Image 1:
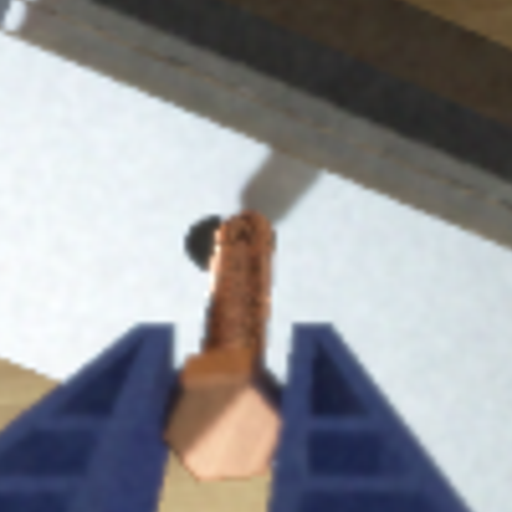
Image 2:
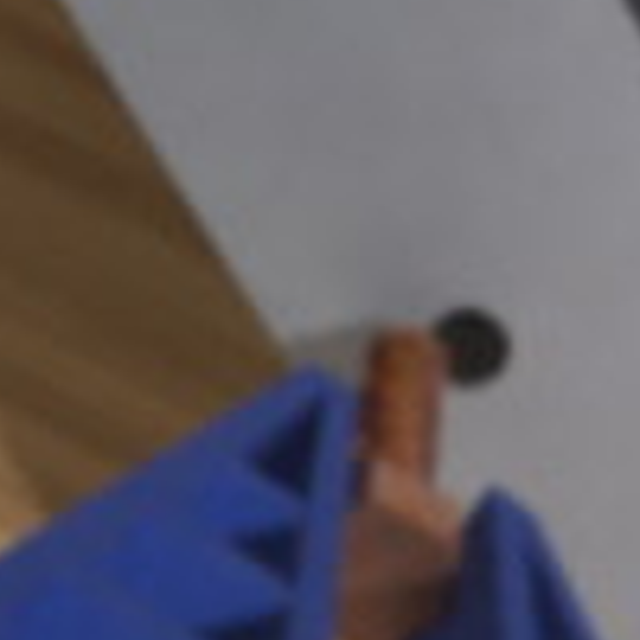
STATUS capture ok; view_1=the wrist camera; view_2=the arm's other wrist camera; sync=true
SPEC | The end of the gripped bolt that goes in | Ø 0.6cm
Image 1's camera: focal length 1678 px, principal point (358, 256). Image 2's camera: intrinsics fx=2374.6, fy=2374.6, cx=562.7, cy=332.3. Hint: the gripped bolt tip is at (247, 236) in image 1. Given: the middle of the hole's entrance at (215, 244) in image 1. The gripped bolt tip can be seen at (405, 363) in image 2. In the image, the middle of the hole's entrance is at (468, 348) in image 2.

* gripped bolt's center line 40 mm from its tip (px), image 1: (225, 419)
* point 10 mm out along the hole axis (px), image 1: (207, 279)
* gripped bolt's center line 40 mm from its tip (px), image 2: (374, 565)
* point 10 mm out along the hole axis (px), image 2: (463, 393)
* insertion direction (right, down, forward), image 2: [-0.01, -0.30, 0.95]
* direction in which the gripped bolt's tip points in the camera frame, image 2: [-0.02, -0.27, 0.96]
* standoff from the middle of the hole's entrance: 0.0042 m
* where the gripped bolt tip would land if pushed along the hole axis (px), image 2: (409, 345)
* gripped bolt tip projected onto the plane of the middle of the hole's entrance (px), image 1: (249, 222)
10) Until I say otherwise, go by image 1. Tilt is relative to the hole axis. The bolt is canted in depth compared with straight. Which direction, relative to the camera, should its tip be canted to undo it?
Away from the camera
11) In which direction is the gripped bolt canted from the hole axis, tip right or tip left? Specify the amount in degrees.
left, 1 deg
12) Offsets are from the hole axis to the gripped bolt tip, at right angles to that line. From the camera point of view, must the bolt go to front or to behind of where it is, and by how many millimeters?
To behind, 3.1 mm
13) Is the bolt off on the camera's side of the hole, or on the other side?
the camera's side
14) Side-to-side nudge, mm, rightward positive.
-3.1 mm
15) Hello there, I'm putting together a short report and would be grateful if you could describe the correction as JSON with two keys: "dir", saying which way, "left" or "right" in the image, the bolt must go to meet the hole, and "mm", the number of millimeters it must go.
{"dir": "left", "mm": 3.1}
